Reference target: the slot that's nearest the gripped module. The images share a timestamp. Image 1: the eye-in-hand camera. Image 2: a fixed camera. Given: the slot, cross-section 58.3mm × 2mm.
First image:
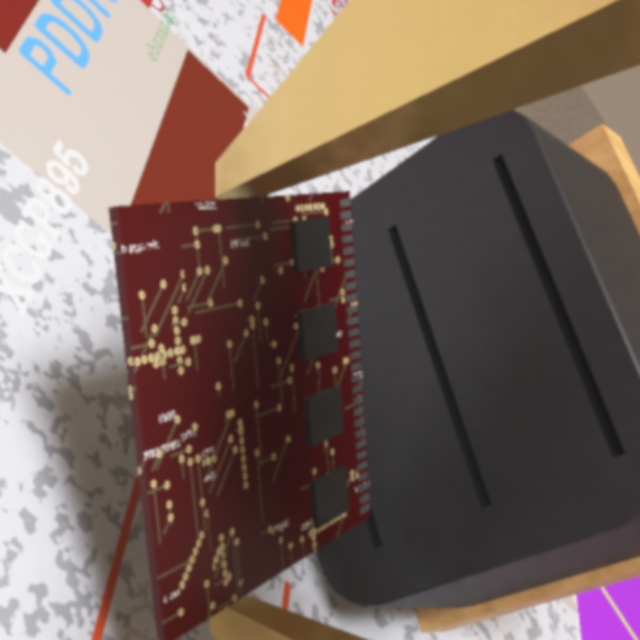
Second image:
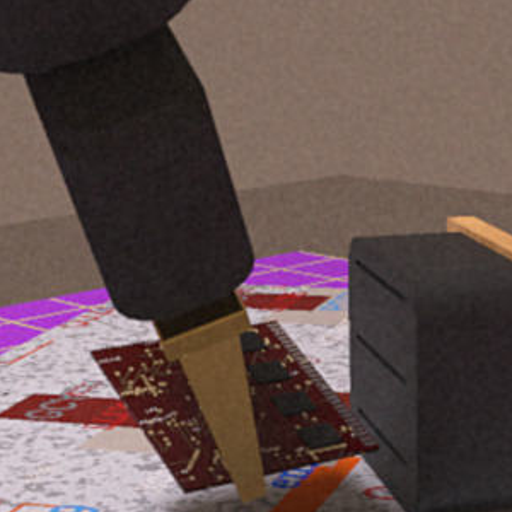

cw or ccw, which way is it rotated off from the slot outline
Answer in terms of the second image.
cw
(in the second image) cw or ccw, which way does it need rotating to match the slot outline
ccw
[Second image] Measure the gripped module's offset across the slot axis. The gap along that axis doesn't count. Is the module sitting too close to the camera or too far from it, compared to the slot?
Too far
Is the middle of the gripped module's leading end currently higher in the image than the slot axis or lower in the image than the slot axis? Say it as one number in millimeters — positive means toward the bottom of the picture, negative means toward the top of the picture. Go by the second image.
5.8
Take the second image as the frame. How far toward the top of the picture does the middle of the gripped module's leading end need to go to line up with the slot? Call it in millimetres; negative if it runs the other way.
5.8
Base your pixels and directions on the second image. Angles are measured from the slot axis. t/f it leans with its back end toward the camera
true
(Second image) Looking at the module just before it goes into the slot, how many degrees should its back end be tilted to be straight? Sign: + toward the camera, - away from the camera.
-21.2°
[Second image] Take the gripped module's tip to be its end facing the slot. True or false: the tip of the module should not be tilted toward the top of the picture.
True
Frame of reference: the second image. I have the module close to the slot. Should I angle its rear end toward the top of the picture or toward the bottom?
Top
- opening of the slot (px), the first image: (435, 357)
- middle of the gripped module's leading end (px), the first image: (357, 358)
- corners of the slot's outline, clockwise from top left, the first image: (388, 232), (396, 226), (490, 501), (480, 505)
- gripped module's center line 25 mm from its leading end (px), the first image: (283, 384)
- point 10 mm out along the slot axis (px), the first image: (404, 347)
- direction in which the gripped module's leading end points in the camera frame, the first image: [0.66, -0.22, 0.72]
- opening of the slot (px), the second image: (380, 358)
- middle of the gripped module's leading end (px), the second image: (325, 382)
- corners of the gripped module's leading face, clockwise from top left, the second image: (278, 321), (378, 444), (377, 448), (276, 326)
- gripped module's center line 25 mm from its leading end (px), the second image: (250, 397)
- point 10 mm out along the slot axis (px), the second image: (346, 360)
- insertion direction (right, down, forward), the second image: [0.98, -0.05, 0.20]
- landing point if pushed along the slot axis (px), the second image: (380, 378)
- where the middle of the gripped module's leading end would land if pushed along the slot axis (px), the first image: (409, 373)
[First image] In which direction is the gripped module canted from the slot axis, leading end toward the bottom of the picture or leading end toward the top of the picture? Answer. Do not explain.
up
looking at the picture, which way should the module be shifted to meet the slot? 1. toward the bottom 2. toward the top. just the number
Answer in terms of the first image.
2
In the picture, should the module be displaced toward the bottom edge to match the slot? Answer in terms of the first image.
No
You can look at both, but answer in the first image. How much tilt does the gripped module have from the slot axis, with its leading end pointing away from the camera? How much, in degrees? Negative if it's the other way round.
14.9
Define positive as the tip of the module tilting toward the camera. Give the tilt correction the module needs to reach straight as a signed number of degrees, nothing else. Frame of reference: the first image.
14.9
